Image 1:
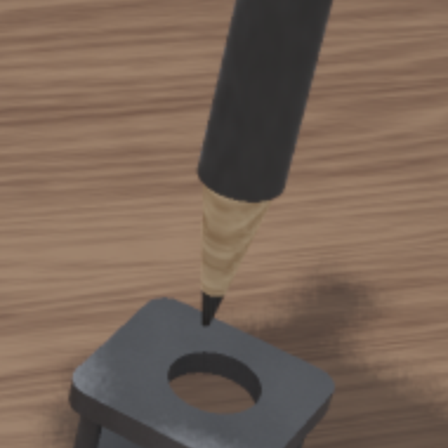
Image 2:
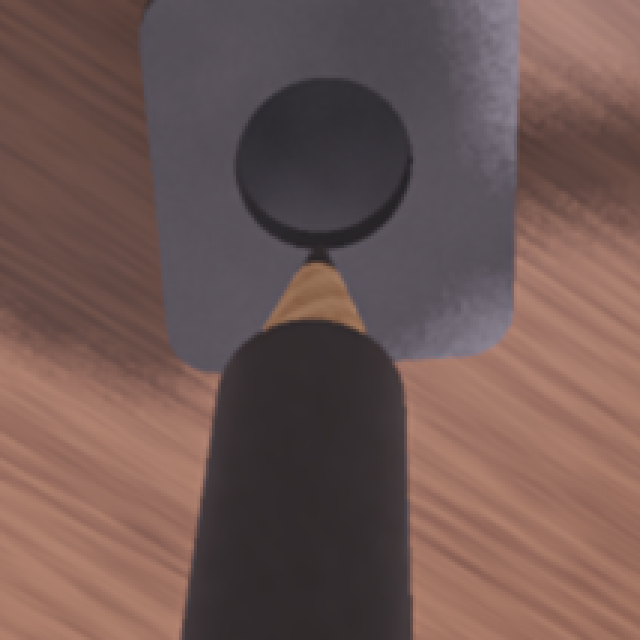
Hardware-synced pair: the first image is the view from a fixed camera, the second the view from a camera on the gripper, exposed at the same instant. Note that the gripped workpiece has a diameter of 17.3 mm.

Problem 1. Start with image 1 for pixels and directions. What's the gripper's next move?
Tilt the gripped workpiece's tail end 3° nearer to the camera, pivoting on its leading end. Shift the gripped workpiece 4.6 mm to the right and 2.7 mm nearer to the camera. Then slide it straight in.
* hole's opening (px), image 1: [214, 382]
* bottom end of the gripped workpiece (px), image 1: [205, 324]
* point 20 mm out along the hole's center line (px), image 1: [233, 305]
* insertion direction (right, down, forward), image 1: [-0.11, 0.76, 0.64]
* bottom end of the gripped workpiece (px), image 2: [319, 253]
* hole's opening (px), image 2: [323, 166]
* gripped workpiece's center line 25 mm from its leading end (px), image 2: [313, 356]
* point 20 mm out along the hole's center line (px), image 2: [328, 233]
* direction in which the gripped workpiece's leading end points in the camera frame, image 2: [0.09, -0.59, 0.80]
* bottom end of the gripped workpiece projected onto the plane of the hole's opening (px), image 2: [316, 212]
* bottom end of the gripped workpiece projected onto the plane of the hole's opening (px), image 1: [194, 369]
